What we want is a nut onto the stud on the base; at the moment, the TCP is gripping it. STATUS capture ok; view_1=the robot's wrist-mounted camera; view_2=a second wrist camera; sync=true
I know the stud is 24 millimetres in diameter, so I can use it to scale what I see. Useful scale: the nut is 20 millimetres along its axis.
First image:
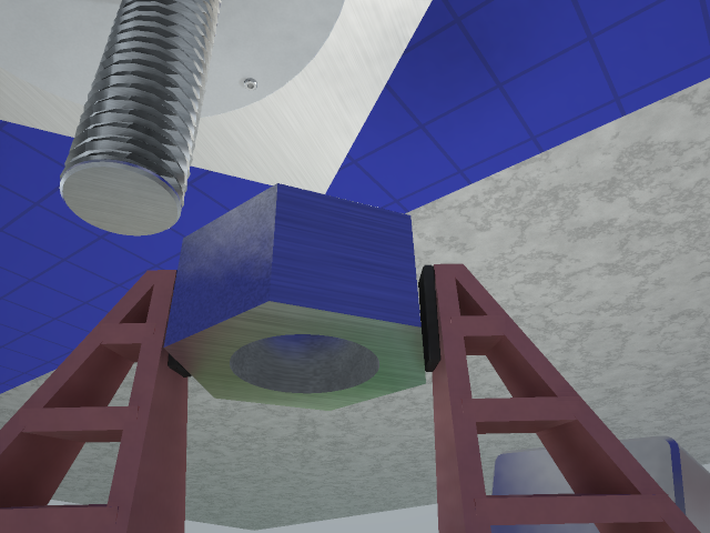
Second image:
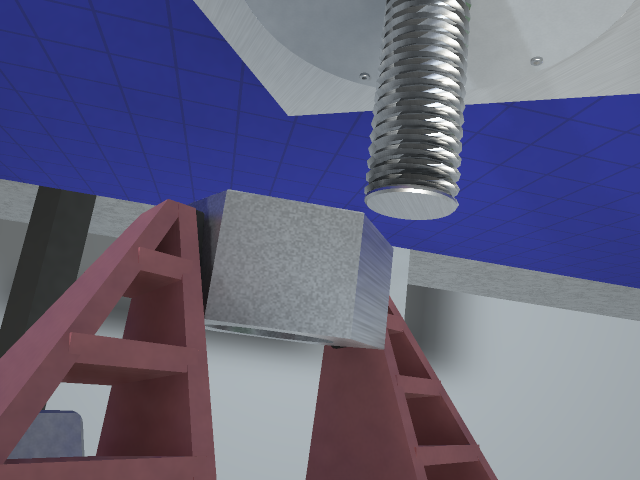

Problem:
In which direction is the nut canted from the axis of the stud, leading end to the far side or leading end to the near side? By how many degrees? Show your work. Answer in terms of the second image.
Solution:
If it were straight, the nut would be seen about 76° from end-on
It's seen about 76° from end-on
Its tail end leans 76 - 76 = 0°
So: 0 degrees
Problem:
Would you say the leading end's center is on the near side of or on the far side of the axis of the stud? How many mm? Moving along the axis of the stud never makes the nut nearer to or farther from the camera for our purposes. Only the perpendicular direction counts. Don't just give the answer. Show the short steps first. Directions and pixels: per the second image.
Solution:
The second image: leading end at [284, 229], stud at [409, 206]
The first image: leading end at [308, 262], stud at [121, 204]
Let g be the gap along the axis, d the offset away from the second image's camera, and s the offset to the right in the second image
s ≈ -26.7 mm
In the second image it looks 6.1 mm out along the axis: 0.95 g + 0.31 d + 0.03 s = 6.1
In the first image it looks 32.7 mm across the axis (right is positive): -0.97 d - 0.23 s = 32.7
Solving: g = 16.2 mm, d = -27.4 mm
So: 27.4 mm to the near side
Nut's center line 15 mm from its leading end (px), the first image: [306, 336]
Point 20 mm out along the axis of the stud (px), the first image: [99, 290]
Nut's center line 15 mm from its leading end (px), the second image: [273, 305]
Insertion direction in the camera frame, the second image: [0.12, -0.96, 0.24]
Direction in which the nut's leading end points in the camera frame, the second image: [0.12, -0.96, 0.24]
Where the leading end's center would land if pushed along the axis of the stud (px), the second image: [296, 151]
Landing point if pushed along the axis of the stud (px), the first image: [310, 192]
